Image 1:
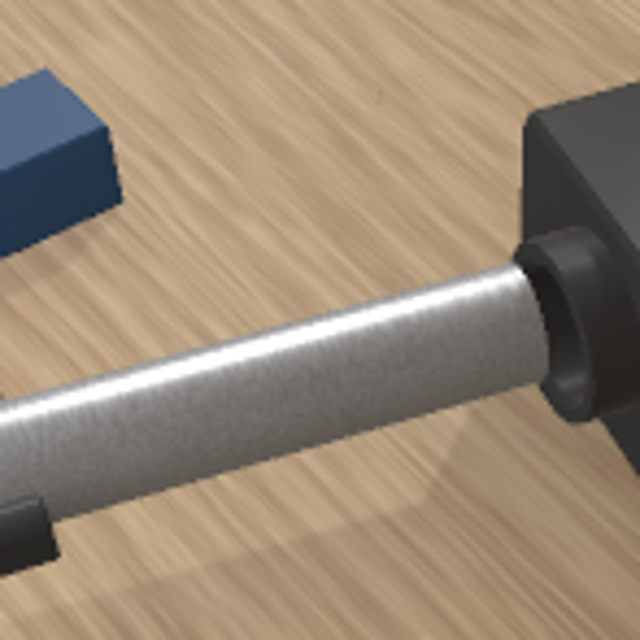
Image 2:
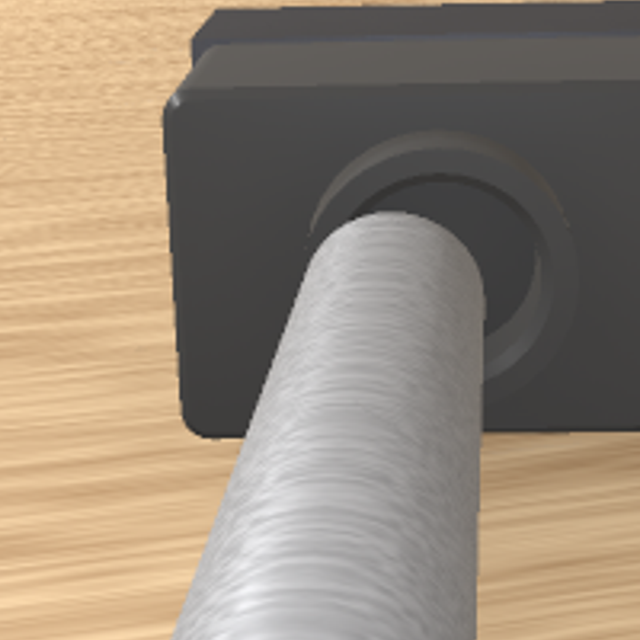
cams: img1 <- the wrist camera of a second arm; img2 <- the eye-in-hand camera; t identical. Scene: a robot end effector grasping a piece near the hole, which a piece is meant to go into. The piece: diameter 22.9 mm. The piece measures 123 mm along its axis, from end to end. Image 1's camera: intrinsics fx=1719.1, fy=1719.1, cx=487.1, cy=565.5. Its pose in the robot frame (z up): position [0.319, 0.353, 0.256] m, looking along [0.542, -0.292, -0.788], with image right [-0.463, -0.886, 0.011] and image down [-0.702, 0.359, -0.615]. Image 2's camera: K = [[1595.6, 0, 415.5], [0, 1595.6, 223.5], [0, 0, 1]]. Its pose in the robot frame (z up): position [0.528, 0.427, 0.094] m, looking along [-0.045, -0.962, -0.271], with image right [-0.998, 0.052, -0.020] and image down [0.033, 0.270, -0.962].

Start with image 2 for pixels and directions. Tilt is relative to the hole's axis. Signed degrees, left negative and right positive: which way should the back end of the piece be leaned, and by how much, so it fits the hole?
+3°
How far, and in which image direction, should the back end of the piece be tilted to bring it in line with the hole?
3° to the right
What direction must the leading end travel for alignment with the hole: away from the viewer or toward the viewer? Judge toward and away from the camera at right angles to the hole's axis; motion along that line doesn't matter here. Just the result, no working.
Toward
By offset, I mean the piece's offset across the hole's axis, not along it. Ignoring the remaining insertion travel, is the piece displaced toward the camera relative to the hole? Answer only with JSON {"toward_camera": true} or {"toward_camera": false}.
{"toward_camera": false}
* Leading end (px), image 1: (524, 322)
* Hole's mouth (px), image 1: (550, 334)
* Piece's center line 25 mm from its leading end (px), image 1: (398, 357)
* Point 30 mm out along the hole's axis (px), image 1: (400, 382)
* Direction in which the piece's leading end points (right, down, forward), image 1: [0.93, -0.29, 0.23]
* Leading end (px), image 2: (393, 299)
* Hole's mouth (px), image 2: (440, 283)
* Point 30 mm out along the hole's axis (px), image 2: (444, 368)
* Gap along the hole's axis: 2 mm
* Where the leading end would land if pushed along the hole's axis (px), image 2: (393, 293)
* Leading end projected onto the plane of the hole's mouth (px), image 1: (536, 318)
